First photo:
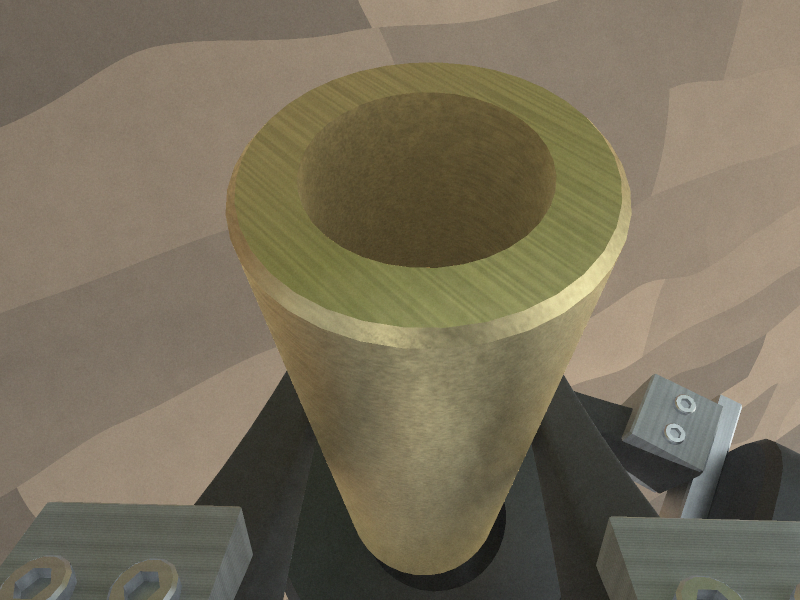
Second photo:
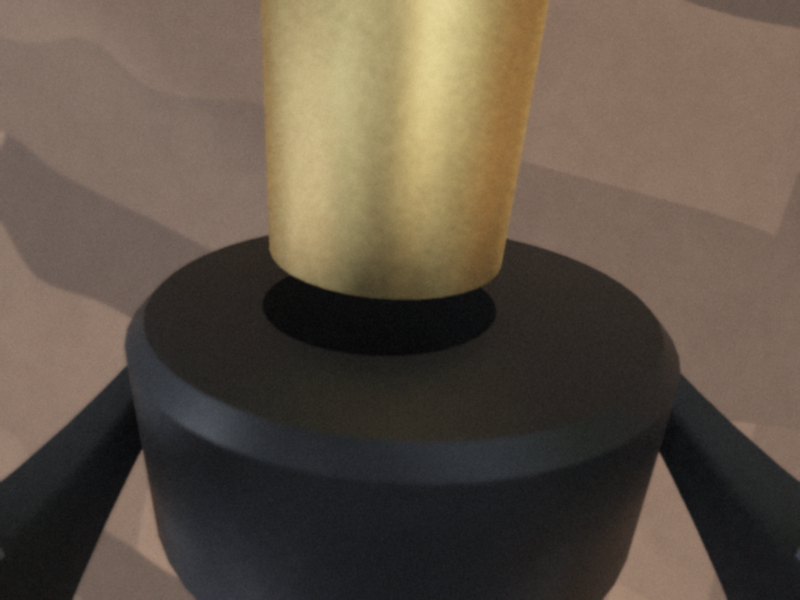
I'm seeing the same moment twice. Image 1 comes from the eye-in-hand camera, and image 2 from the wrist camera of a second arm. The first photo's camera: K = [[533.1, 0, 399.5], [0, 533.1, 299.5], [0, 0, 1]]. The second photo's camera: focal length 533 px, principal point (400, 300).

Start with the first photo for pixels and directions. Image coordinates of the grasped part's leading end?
(422, 493)
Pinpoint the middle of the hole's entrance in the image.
(433, 510)
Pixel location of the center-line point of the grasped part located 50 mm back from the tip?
(423, 381)
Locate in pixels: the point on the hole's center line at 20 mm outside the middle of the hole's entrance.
(427, 481)
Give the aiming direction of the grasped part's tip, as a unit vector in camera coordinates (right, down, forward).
[0.03, 0.58, 0.81]
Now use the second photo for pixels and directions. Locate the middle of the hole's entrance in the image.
(380, 299)
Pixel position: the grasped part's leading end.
(386, 247)
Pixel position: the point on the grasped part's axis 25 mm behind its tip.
(402, 34)
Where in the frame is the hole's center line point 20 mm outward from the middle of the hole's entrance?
(385, 141)
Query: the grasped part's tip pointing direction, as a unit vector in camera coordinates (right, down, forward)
[-0.08, 0.89, 0.45]
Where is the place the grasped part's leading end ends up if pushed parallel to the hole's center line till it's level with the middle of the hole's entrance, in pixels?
(385, 292)
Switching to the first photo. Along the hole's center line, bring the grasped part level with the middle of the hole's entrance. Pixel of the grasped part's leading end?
(424, 502)
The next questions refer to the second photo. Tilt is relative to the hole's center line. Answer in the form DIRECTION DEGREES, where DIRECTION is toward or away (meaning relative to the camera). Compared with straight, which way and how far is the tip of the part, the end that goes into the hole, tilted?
away 4
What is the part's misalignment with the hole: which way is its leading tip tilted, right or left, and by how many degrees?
Left, 2 degrees
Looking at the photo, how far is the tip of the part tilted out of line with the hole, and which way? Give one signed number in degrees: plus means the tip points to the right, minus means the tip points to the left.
-2°
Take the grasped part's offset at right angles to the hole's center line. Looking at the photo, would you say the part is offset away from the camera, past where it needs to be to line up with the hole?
Yes
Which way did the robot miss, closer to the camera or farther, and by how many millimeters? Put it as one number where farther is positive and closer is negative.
+2.4 mm
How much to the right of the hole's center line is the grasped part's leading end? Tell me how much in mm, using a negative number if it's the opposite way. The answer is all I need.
0.6
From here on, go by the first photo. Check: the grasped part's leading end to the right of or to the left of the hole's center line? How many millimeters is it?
left, 1.8 mm
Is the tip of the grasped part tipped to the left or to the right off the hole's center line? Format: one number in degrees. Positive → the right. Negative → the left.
-4
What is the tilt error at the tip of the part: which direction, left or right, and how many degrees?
Left, 4°
